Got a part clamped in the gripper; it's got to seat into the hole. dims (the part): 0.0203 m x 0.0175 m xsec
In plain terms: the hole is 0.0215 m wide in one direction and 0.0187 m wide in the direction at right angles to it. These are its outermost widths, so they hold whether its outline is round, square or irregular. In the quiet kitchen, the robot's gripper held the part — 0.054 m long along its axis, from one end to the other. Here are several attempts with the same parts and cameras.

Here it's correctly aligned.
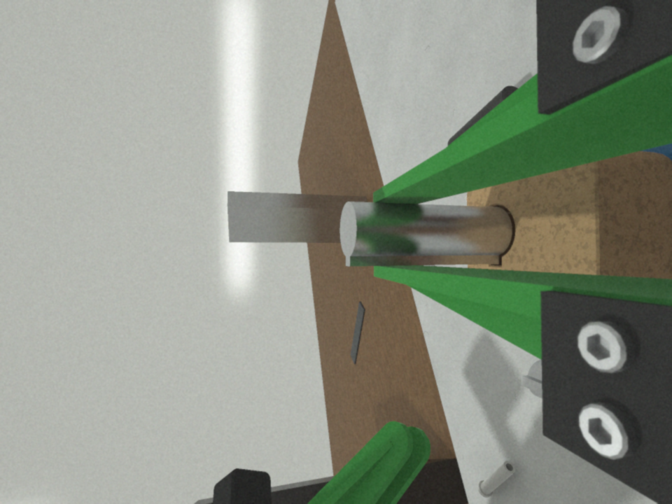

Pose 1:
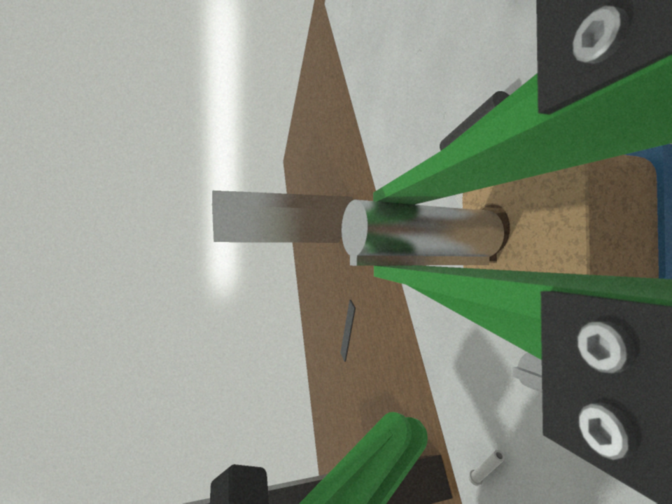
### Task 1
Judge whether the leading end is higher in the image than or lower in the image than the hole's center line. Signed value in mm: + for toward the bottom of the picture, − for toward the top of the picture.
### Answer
+1.8
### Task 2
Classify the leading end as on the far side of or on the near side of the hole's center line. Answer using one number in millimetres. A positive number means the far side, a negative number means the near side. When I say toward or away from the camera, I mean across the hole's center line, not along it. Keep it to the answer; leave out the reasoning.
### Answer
-0.8
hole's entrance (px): (489, 229)
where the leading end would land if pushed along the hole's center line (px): (491, 234)

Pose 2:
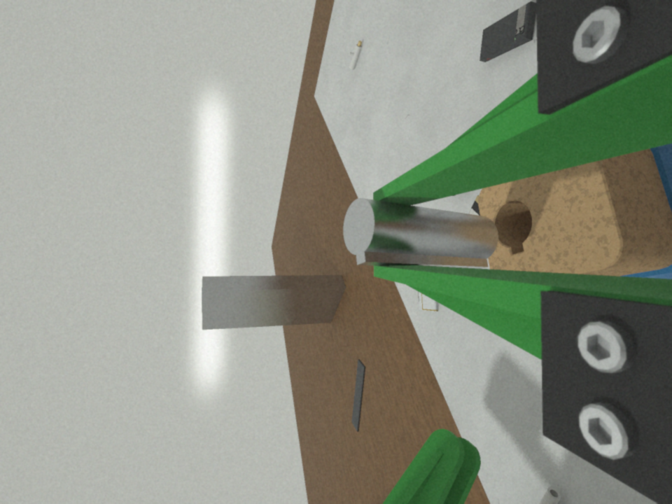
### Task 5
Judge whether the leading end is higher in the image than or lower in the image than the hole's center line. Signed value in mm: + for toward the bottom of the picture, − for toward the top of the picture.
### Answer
+6.3
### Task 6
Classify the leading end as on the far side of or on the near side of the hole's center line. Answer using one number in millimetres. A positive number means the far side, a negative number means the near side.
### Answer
-2.4
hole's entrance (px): (511, 223)
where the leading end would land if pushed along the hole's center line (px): (514, 239)

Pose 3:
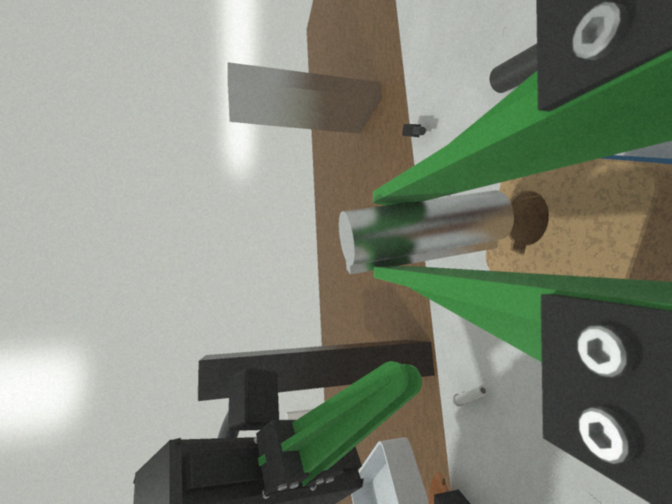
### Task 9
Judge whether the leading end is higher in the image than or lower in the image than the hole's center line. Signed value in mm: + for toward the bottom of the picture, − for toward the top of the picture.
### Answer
-0.8
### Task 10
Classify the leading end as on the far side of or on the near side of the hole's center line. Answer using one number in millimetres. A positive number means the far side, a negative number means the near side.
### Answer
+3.0
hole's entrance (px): (525, 218)
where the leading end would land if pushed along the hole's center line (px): (518, 215)

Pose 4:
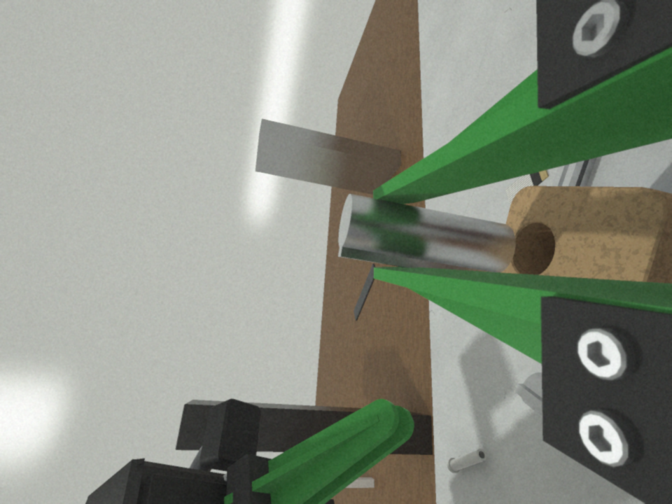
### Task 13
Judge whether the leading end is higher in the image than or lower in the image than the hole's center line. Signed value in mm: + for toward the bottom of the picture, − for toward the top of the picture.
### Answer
+1.7
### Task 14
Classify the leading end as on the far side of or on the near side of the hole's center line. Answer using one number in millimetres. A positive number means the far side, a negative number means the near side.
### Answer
+3.4
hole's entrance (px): (531, 249)
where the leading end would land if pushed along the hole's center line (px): (522, 252)
